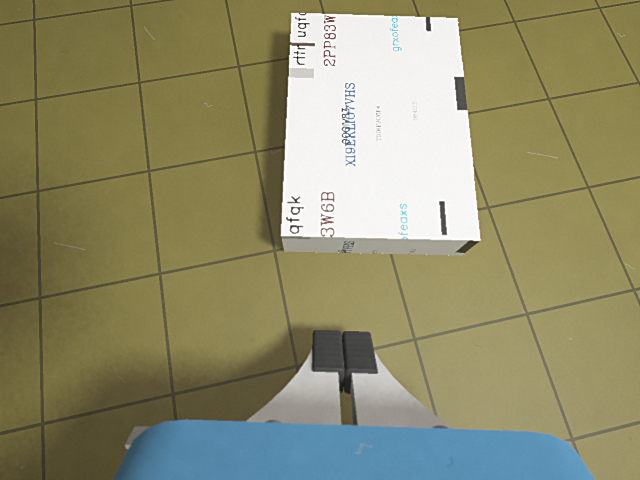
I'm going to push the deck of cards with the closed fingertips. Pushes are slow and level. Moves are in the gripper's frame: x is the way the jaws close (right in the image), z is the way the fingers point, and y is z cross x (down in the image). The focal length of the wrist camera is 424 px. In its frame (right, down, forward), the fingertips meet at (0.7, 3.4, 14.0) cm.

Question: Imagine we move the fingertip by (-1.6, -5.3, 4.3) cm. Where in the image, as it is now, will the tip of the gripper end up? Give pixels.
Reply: (303, 157)

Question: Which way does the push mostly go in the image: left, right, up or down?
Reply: up

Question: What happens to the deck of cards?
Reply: It slides, and turns clockwise by about 20° (seen from above).
